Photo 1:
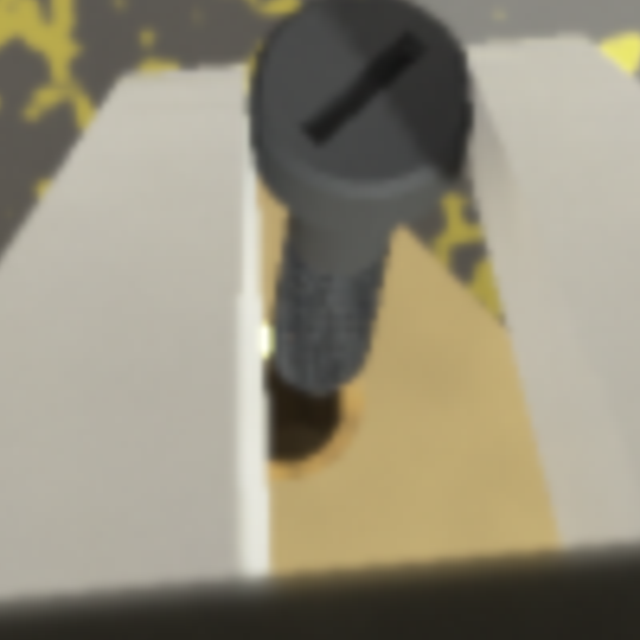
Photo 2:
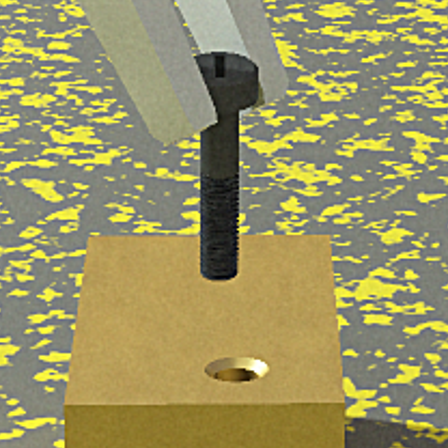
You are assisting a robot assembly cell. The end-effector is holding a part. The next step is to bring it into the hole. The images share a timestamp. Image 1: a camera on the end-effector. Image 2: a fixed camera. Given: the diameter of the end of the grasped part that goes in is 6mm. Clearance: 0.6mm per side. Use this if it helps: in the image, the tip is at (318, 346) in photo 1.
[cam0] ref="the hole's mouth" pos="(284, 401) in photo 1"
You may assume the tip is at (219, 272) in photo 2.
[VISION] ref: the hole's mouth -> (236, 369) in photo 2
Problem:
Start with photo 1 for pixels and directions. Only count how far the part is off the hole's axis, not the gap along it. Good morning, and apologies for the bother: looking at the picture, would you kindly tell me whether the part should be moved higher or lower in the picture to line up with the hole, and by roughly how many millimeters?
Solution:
Higher, by 1.0 mm

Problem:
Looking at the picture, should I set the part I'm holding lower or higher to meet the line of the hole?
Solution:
higher

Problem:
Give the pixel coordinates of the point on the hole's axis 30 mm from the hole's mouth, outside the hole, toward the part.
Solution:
(266, 261)

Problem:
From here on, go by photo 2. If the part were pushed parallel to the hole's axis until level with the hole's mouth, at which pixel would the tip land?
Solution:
(220, 372)

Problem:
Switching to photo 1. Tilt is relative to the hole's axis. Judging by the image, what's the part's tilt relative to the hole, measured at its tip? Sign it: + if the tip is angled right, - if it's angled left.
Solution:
-5°

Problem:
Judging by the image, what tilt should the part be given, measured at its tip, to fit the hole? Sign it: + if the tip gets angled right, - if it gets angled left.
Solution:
5°

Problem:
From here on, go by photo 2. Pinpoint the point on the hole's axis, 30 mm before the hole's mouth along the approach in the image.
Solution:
(234, 185)

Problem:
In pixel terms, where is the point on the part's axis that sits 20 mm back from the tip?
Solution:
(219, 155)

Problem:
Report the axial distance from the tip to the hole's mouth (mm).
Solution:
16.4

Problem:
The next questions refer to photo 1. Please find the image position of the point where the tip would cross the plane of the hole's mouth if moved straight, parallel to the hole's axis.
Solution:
(325, 417)

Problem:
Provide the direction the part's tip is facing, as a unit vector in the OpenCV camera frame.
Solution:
[-0.07, 0.55, 0.83]

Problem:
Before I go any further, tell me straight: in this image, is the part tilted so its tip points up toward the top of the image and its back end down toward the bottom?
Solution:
No

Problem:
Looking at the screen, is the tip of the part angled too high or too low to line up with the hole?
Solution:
Too low

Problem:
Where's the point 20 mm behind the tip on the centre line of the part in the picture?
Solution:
(343, 207)

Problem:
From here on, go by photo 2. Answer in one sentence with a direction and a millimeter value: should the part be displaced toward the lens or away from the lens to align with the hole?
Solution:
It should be displaced 1.1 mm away from the lens.

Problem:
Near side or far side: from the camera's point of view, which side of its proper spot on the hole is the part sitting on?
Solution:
Near side
